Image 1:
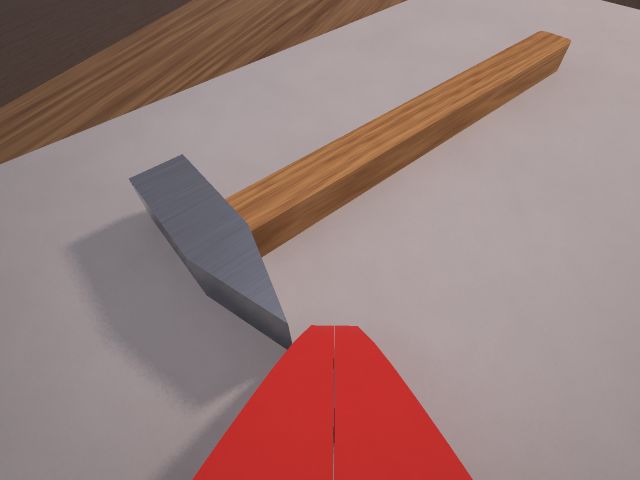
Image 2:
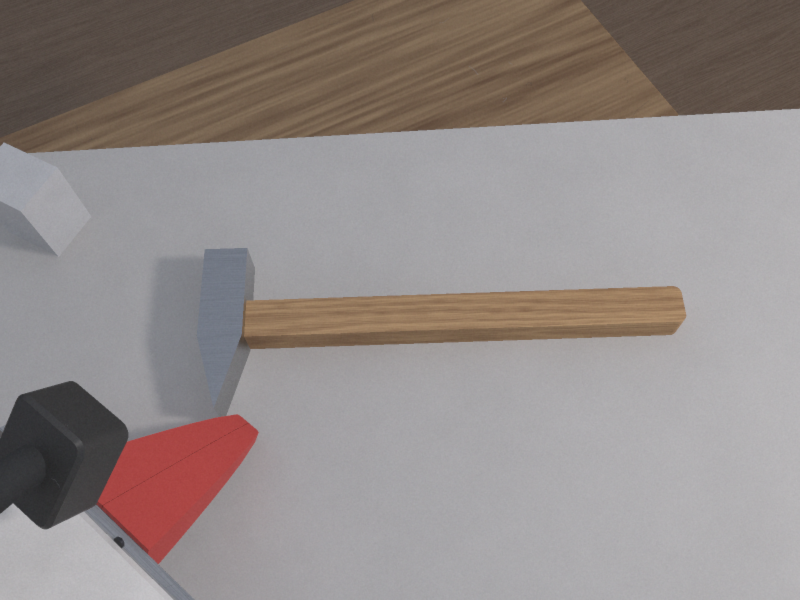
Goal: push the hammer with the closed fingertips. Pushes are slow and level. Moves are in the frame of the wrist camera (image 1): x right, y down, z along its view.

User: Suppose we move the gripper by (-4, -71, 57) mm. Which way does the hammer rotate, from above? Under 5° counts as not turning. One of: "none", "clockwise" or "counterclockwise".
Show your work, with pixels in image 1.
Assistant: The push goes from (334, 333) to (321, 157).
In image 1, it goes mostly up.
The center of mass is at (248, 214). Projected to the push's height, it's at (251, 226).
The push's line passes right of the center of mass.
Pushing up, right of the center of mass, turns it counterclockwise.
Answer: counterclockwise
